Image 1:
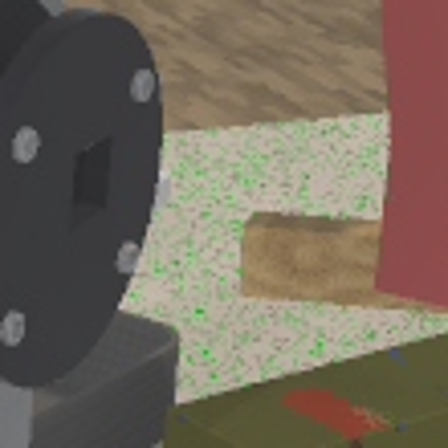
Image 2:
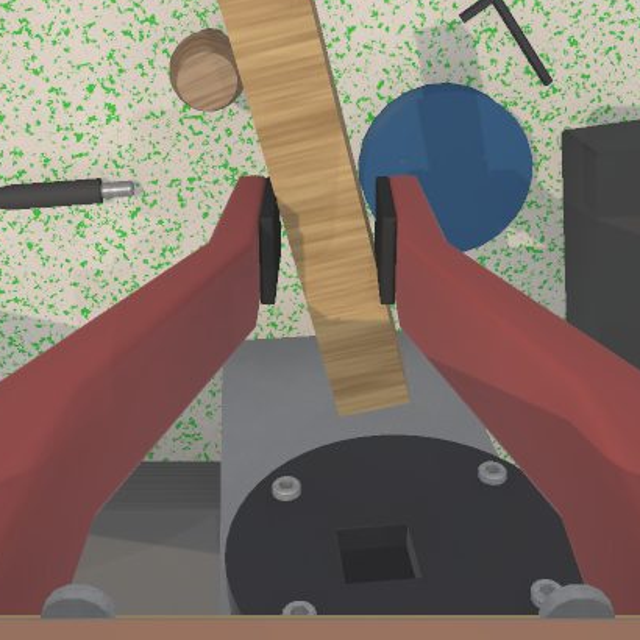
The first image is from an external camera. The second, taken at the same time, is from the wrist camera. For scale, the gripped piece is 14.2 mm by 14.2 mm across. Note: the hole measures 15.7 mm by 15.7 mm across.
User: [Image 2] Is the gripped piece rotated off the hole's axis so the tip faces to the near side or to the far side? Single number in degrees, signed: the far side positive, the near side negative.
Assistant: 7
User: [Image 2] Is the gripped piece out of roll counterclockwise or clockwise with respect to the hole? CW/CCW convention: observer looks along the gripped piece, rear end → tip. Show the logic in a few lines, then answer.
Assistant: Across its tip, its midline runs from (338, 394) to (406, 380)
Matched to the hole, that would run from (339, 396) to (406, 378)
So it's rolled about 6° clockwise
Answer: clockwise
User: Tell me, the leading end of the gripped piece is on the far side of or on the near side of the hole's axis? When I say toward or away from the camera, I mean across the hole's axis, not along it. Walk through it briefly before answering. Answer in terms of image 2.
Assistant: Image 2: tip at (372, 387), hole at (377, 551)
Image 1: tip at (247, 252), hole at (91, 182)
Let g be the gap along the axis, d the offset away from image 2's camera, and s the offset to the right in image 2
s ≈ -1.5 mm
In image 2 it looks 30.9 mm out along the axis: 0.75 g + 0.66 d = 30.9
In image 1 it looks 6.1 mm across the axis (down is positive): 0.98 d + 0.2 s = 6.1
Solving: g = 35.5 mm, d = 6.5 mm
Answer: far side
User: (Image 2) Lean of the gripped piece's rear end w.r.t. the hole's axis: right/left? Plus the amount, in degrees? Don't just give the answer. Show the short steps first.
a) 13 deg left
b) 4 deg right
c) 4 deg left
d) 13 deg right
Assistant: Tip at (372, 387)
50 mm back along its center line: (314, 170)
If it were straight, that would be at (375, 153)
The difference has a component of 60.1 px left
At about 5.4 px/mm, that's 60.1 / 5.4 = 11.1 mm
Its rear end leans asin(11.1 / 50) = 13° that way, so its tip points right
Answer: a
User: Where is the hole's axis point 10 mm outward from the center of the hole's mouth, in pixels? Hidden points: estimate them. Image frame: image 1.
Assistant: (135, 193)
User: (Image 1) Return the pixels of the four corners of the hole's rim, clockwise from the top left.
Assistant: (76, 155), (113, 135), (107, 208), (70, 229)
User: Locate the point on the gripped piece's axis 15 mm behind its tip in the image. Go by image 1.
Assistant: (321, 259)
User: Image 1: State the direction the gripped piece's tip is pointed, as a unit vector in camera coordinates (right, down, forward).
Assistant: [-0.98, -0.09, 0.15]
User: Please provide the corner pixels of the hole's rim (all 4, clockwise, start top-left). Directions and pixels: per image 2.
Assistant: (336, 528), (407, 523), (422, 576), (345, 583)
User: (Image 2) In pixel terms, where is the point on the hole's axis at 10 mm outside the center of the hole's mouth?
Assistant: (378, 512)
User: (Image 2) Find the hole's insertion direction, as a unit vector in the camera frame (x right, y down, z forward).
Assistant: [0.00, 0.95, 0.31]
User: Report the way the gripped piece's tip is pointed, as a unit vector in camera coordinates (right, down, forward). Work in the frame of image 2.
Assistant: [0.23, 0.89, 0.39]
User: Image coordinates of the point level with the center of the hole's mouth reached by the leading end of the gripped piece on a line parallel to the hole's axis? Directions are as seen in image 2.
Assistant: (370, 529)
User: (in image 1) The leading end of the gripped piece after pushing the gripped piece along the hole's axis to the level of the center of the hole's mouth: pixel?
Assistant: (90, 212)
